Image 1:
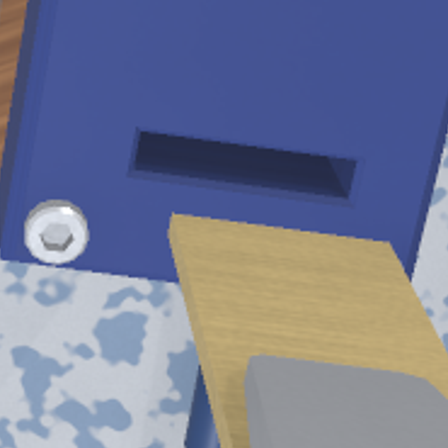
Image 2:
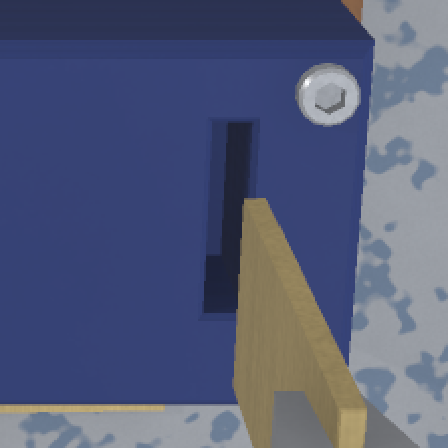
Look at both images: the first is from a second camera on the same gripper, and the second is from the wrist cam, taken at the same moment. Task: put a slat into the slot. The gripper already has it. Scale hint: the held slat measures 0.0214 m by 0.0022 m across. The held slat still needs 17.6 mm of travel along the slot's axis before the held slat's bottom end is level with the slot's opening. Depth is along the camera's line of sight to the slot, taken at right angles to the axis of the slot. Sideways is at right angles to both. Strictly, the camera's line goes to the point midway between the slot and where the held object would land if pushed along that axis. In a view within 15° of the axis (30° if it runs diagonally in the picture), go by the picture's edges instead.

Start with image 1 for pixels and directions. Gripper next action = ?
It's lined up and straight, so push it straight in.

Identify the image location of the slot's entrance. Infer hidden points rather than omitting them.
(246, 167)

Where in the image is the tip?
(278, 237)

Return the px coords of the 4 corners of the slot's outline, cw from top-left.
(141, 133), (358, 163), (349, 201), (134, 172)

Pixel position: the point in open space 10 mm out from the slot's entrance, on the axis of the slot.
(262, 209)

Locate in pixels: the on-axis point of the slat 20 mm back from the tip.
(321, 348)

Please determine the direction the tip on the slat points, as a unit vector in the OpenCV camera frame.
[0.01, -0.28, 0.96]

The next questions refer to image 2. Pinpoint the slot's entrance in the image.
(228, 221)

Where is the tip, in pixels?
(248, 293)

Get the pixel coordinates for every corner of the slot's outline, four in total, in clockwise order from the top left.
(213, 124), (254, 124), (242, 315), (203, 315)

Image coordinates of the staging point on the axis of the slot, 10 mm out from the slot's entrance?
(244, 260)

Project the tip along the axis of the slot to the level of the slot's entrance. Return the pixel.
(220, 221)

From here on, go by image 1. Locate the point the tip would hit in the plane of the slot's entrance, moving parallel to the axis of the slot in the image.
(247, 160)
